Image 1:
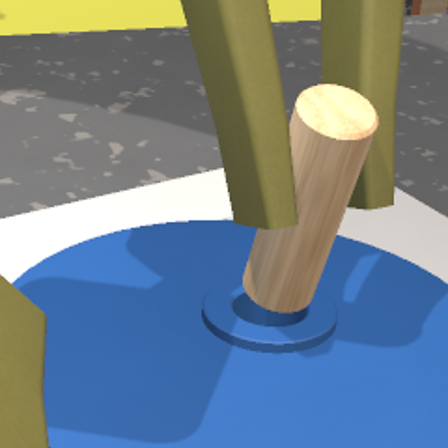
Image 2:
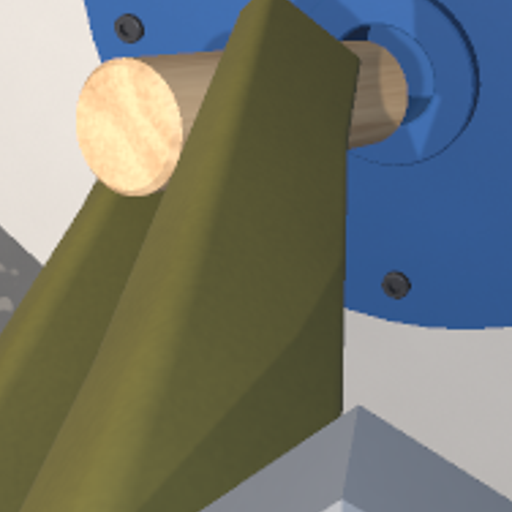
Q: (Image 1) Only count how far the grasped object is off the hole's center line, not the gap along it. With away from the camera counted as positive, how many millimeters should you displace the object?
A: -0.9 mm

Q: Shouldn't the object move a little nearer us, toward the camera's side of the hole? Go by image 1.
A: Yes

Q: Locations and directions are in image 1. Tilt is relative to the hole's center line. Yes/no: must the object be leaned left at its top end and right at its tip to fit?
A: yes

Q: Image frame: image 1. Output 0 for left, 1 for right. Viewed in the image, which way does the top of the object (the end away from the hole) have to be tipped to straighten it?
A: 0

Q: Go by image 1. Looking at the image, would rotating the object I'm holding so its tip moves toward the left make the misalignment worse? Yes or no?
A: Yes

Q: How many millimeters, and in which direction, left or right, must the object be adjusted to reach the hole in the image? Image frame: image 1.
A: 1.2 mm, left

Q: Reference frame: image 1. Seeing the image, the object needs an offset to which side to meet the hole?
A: The left

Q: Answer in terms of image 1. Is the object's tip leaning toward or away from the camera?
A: It's leaning away from the camera.

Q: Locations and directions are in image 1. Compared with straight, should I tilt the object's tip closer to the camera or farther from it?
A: Closer to the camera.

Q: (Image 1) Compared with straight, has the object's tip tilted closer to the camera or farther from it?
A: Farther from the camera.
